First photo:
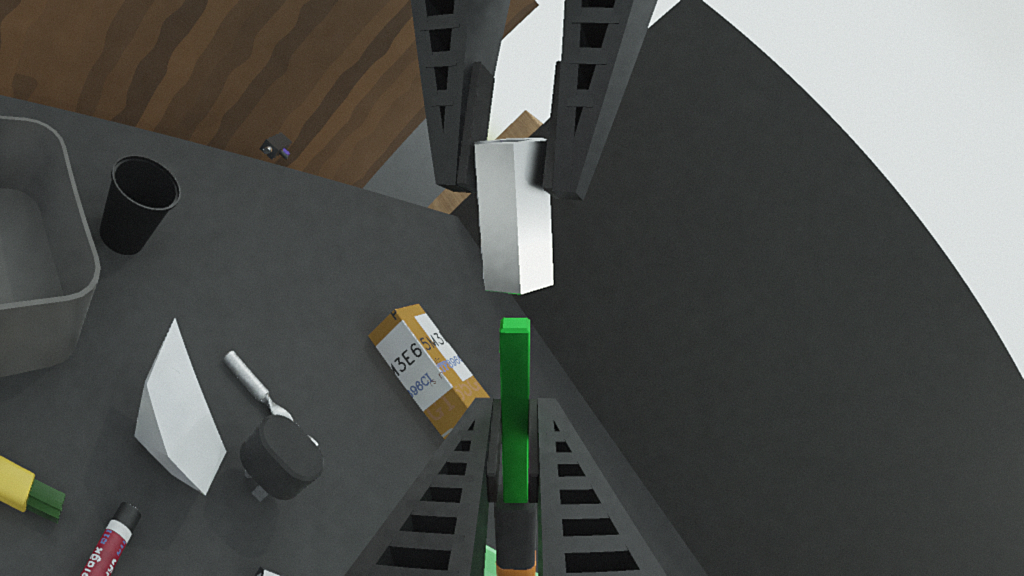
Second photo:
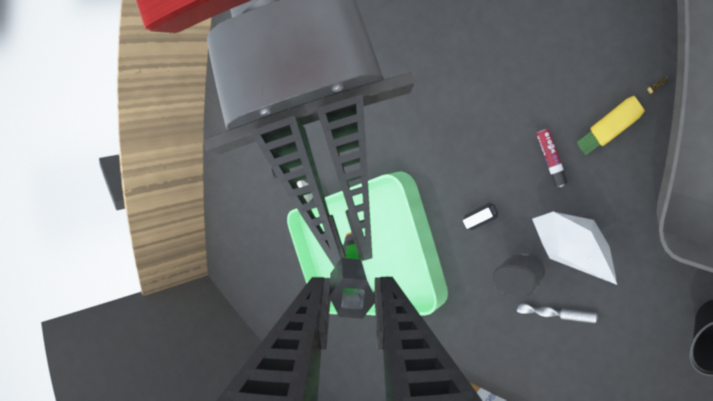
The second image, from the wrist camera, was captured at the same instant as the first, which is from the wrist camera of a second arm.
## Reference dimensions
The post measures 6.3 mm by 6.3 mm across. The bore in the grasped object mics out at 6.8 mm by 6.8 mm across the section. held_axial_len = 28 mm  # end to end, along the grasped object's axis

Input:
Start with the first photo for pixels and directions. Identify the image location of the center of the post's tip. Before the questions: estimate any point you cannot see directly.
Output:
(514, 322)

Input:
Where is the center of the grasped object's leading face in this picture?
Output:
(517, 282)

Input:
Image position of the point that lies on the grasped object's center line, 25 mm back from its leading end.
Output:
(510, 157)

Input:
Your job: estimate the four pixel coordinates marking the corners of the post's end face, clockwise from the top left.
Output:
(502, 317), (527, 317), (527, 328), (501, 328)

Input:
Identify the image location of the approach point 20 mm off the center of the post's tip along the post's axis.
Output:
(514, 231)

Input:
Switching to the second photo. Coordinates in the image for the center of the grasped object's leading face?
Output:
(349, 274)

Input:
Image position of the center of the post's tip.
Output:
(352, 271)

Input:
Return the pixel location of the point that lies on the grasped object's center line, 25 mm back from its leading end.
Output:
(352, 295)

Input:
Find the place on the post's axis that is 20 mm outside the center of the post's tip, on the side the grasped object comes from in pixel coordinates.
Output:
(351, 284)

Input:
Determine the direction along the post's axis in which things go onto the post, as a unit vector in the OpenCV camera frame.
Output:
[0.00, -0.04, 1.00]

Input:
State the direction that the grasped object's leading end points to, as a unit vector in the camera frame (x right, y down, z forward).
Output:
[-0.06, -0.07, 1.00]

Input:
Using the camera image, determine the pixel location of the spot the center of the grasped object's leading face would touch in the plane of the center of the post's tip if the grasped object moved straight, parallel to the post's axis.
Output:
(350, 268)

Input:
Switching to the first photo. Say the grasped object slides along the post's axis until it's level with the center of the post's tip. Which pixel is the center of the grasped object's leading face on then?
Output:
(517, 326)

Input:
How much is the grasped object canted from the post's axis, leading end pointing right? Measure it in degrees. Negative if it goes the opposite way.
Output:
3

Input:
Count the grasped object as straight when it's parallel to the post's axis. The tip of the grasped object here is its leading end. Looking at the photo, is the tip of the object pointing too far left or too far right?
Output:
It's pointing too far right.

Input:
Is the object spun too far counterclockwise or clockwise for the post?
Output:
Clockwise

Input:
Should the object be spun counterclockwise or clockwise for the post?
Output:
Counterclockwise

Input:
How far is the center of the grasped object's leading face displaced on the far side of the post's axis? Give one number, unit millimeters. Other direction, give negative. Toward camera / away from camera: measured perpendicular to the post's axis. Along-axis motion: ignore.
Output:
-1.5

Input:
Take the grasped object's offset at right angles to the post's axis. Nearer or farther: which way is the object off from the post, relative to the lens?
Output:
Nearer

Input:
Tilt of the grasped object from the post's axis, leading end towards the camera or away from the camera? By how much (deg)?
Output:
Towards, 3°

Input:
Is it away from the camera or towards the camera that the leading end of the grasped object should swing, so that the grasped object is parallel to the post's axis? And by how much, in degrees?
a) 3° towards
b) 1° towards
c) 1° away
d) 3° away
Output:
d

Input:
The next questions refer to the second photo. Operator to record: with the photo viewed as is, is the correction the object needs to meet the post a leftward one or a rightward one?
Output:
Rightward

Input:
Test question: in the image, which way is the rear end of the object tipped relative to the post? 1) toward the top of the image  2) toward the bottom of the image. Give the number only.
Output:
2

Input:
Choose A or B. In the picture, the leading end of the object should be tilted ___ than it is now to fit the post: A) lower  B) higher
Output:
A
